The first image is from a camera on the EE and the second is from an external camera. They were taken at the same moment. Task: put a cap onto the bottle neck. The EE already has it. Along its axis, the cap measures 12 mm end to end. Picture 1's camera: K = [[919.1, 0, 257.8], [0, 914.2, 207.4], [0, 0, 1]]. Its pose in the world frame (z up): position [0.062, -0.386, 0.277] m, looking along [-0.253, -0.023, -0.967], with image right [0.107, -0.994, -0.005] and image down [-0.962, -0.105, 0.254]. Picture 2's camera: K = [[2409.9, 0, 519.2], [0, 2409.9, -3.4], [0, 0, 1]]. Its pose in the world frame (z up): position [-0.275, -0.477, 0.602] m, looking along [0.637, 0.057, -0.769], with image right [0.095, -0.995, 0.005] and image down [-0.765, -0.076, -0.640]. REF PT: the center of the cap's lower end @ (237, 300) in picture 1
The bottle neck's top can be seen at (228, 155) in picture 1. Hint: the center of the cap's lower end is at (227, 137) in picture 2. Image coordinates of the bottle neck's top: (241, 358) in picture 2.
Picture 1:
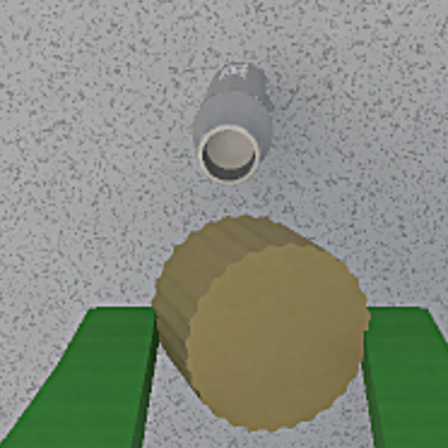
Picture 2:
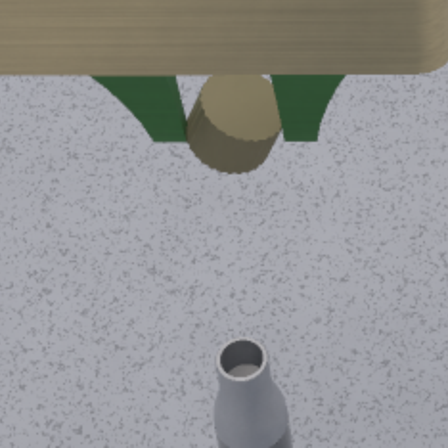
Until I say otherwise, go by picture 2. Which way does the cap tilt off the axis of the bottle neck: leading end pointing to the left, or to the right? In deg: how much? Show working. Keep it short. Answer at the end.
Leading end at (227, 137)
10 mm back along its center line: (240, 110)
If it were straight, that would be at (223, 109)
The difference has a component of 17.1 px to the right
At about 4.75 px/mm, that's 17.1 / 4.75 = 3.6 mm
Its back end leans asin(3.6 / 10) = 21° that way, so its leading end points to the left
Final answer: Left, 21°
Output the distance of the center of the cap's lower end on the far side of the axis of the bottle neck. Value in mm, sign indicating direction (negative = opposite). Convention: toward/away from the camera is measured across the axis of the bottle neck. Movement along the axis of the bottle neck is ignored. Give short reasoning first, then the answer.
Leading end at (227, 137), bottle neck at (241, 358)
Gap along the axis ≈ 87.6 mm
Pushed straight on, it lands at (259, 352)
Its miss has a component of 3.4 px further from the camera
Scale that way ≈ 3.53 px/mm
Offset = 3.4 / 3.53 = 1.0 mm
Final answer: 1.0
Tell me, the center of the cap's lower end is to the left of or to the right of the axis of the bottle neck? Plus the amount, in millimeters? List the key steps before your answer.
Leading end at (227, 137), bottle neck at (241, 358)
Gap along the axis ≈ 87.6 mm
Pushed straight on, it lands at (259, 352)
Its miss has a component of 18.3 px to the right
Scale that way ≈ 4.15 px/mm
Offset = 18.3 / 4.15 = 4.4 mm
Final answer: Right, 4.4 mm
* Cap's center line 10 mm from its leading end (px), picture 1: (272, 331)
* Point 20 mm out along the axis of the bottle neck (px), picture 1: (224, 177)
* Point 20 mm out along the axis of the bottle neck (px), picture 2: (234, 314)
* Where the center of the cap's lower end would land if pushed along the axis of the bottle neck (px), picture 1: (249, 146)
